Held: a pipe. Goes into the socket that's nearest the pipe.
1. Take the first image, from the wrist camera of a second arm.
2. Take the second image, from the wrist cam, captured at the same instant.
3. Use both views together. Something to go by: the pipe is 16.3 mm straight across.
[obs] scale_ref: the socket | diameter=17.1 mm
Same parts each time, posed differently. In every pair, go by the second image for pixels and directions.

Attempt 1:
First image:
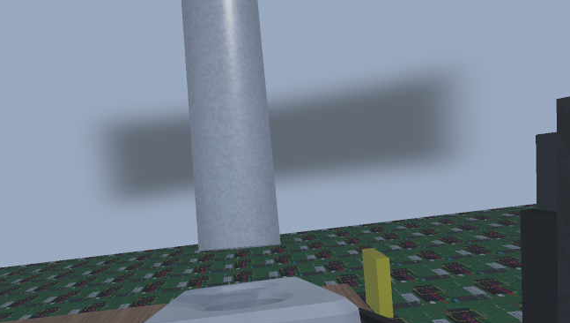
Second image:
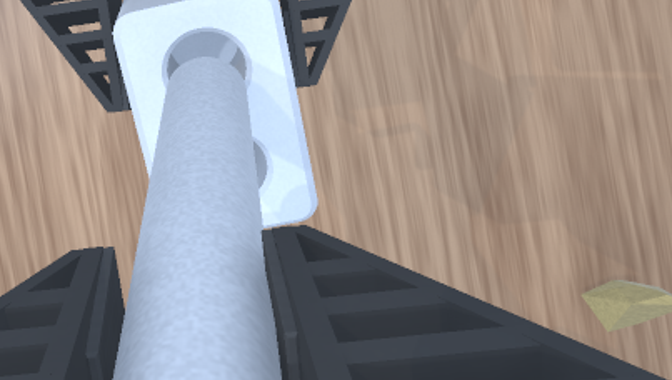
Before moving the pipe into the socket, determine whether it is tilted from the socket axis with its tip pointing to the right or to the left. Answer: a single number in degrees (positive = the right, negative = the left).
2.7
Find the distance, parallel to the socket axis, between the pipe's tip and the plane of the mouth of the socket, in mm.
10.0 mm

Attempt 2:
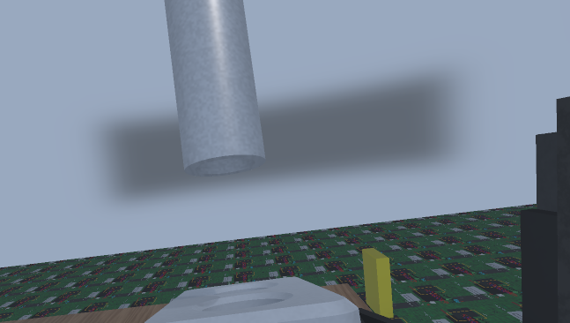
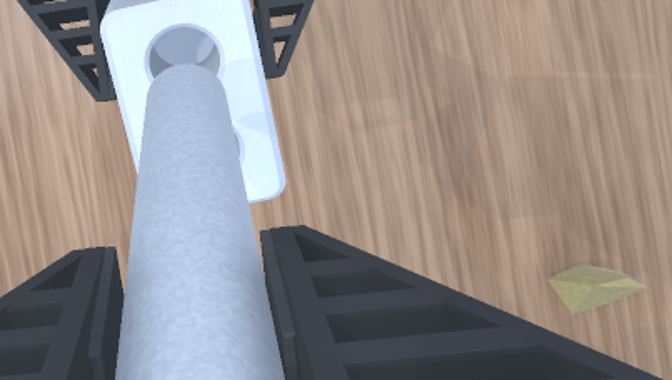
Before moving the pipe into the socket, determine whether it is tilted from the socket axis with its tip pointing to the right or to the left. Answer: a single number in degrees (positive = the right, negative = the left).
0.0
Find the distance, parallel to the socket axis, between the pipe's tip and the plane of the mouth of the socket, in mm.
26.4 mm
